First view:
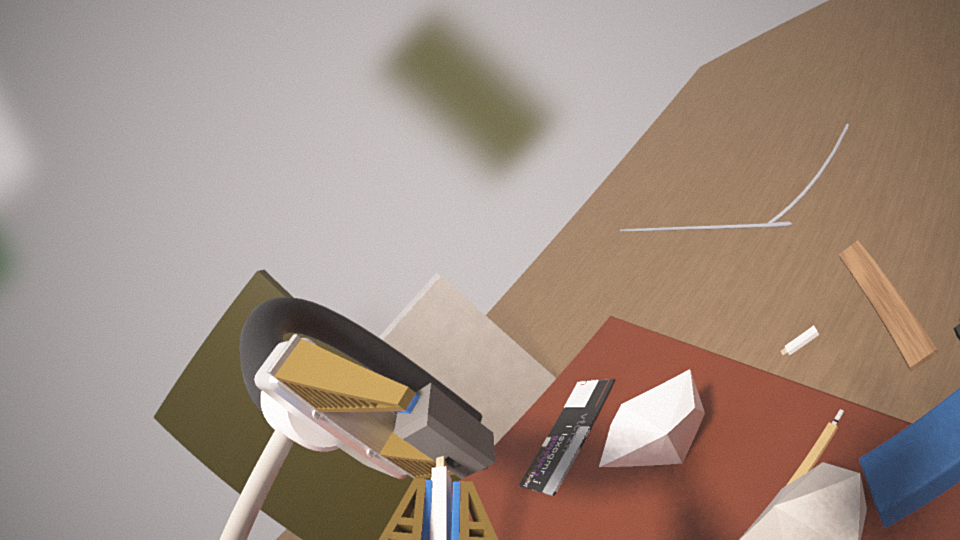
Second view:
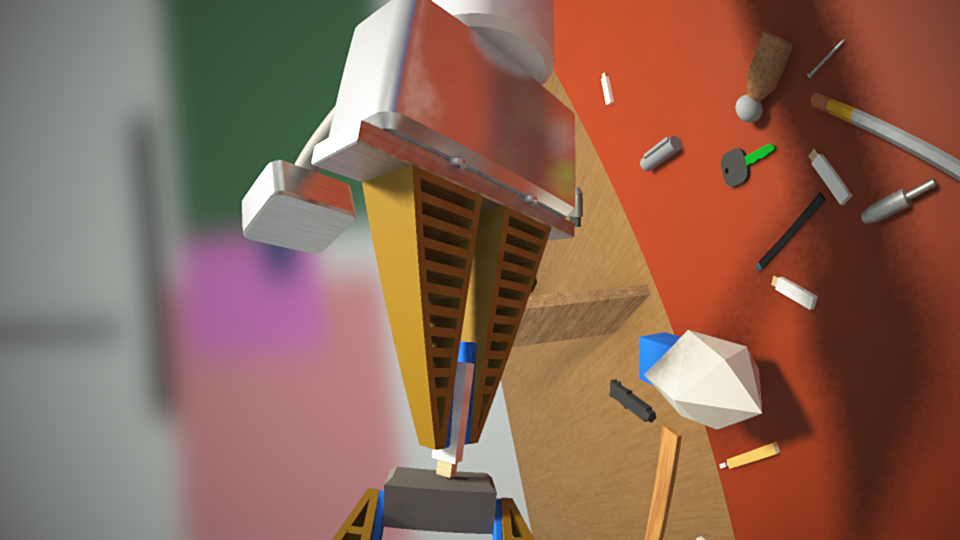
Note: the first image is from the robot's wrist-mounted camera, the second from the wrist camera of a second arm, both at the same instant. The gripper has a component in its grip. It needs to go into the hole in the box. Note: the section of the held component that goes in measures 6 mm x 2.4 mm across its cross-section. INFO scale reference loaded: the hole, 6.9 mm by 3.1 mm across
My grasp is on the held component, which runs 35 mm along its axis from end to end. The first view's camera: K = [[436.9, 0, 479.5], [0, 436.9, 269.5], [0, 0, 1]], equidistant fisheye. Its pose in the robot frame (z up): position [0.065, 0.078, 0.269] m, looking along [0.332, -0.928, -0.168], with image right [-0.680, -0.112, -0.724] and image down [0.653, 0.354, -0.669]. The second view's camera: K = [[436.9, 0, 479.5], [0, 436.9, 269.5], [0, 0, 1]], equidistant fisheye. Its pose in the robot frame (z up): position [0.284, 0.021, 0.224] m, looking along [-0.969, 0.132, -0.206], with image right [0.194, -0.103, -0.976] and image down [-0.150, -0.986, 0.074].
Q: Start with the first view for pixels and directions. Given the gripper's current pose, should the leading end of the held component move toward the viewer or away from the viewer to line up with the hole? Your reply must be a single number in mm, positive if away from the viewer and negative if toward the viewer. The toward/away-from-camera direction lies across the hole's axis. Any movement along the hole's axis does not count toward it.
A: +2
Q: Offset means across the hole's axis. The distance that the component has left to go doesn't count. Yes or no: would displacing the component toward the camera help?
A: No
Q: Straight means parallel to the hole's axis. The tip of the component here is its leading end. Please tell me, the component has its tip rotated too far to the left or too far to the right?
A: Too far to the left.
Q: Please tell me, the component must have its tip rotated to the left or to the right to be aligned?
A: To the right.
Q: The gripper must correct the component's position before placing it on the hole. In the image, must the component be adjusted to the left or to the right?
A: To the right
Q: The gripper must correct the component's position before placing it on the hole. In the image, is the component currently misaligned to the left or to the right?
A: To the left
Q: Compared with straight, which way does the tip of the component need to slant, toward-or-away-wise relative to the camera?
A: Away from the camera
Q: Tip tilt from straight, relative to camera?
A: 2° toward the camera.
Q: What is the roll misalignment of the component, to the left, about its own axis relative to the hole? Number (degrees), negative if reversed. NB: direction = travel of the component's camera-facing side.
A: -30
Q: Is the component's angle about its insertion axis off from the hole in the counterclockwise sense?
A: No.
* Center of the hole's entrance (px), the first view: (451,463)
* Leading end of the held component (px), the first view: (441,461)
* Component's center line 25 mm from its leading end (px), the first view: (441,528)
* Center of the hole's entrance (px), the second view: (457,478)
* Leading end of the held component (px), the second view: (445,475)
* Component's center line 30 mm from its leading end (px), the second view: (457,377)
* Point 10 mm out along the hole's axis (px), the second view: (459,446)
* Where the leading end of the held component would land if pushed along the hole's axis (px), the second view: (444,478)
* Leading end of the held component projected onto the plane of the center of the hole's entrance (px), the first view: (442,458)
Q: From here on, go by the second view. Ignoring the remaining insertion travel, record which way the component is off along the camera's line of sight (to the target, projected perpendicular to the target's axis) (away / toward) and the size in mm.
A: Toward, 1 mm
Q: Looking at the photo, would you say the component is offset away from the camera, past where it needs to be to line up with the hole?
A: No
